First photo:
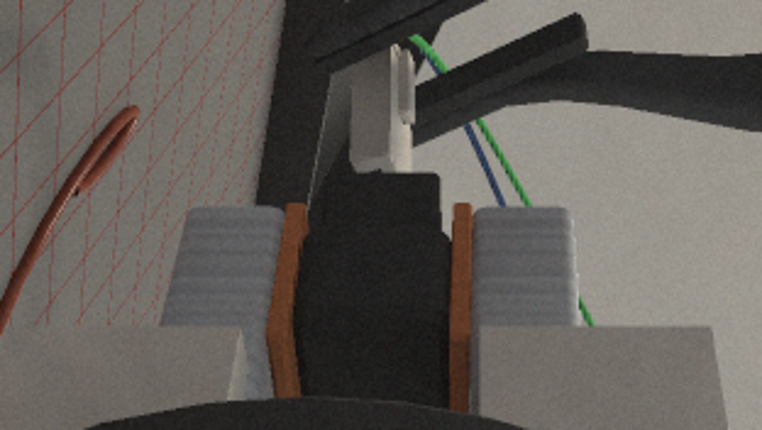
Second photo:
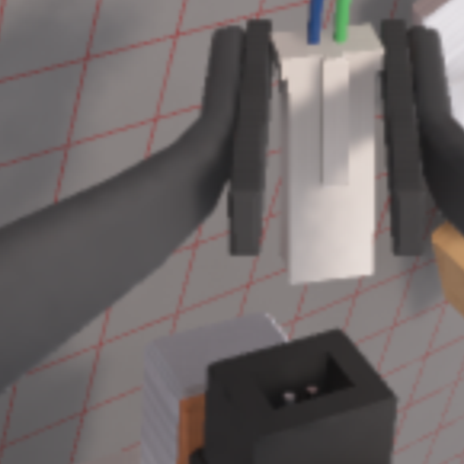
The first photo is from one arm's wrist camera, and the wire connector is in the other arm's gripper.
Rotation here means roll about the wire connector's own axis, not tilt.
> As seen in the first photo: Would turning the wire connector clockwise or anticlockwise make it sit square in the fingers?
Anticlockwise

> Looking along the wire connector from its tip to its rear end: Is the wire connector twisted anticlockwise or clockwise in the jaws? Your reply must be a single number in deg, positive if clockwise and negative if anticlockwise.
11.9

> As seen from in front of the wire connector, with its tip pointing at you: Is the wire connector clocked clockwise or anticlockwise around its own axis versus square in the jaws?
Clockwise

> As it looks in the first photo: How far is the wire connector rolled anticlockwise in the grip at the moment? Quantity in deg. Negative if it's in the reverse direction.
-11.9
